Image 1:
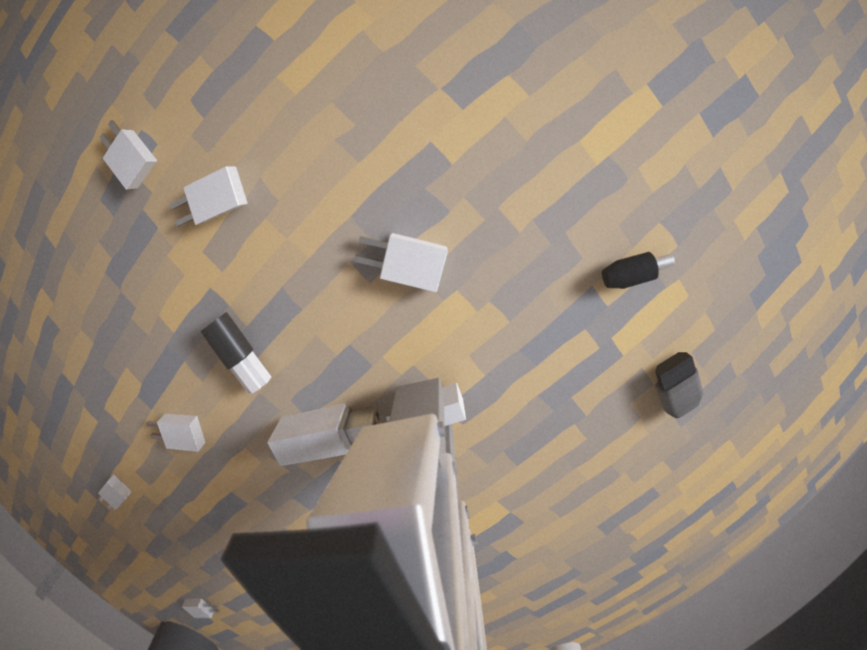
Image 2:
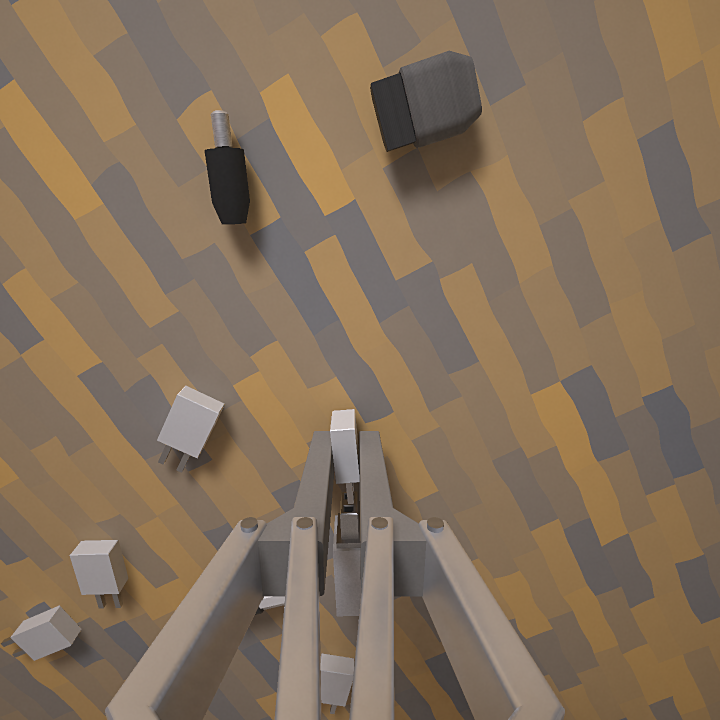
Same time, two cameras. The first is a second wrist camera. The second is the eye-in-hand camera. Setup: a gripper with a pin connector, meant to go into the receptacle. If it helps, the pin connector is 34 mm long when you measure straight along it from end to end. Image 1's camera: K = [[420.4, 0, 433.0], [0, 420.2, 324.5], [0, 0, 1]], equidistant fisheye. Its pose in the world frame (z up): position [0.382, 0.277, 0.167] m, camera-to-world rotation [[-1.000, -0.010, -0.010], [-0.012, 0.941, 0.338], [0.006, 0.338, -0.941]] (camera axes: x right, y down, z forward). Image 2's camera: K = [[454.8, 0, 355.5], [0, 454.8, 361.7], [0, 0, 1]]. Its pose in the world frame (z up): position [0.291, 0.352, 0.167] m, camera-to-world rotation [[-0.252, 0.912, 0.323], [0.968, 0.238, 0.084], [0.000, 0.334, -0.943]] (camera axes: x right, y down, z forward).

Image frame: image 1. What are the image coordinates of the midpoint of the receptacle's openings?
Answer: (377, 420)
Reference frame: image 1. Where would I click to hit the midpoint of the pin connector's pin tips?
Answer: (386, 422)
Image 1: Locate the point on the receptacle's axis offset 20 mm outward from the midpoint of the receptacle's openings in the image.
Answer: (420, 410)
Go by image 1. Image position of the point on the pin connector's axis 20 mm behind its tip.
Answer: (429, 410)
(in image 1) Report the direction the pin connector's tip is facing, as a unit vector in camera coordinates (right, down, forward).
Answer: [-0.95, 0.31, 0.09]
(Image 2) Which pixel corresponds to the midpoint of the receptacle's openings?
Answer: (349, 502)
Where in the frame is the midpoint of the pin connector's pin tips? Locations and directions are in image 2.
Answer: (351, 495)
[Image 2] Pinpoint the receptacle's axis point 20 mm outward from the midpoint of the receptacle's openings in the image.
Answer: (347, 459)
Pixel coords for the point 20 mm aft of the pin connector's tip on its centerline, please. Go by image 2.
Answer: (346, 452)
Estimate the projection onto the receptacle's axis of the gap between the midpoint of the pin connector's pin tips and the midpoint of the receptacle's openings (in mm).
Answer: 4.1
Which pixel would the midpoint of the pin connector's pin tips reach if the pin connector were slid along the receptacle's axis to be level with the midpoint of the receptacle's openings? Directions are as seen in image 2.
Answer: (351, 504)
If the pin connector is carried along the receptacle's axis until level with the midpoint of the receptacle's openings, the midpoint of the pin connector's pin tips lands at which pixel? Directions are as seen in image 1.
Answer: (377, 424)
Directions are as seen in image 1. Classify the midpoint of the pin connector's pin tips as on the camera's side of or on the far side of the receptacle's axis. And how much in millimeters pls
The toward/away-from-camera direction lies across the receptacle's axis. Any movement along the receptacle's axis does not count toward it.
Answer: 0.8 mm to the camera's side
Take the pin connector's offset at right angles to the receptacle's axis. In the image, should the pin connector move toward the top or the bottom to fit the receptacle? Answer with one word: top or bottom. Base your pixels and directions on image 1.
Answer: top
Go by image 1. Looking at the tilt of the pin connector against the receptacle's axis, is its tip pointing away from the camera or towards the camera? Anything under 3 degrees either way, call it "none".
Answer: none
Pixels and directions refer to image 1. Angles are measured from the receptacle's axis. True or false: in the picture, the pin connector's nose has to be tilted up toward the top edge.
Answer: True
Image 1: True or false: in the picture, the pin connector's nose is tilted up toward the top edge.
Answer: False
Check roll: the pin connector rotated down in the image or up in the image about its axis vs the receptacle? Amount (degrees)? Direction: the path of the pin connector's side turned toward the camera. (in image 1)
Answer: 0.0 degrees
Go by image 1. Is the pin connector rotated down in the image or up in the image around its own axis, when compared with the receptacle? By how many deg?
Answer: 0.0 degrees
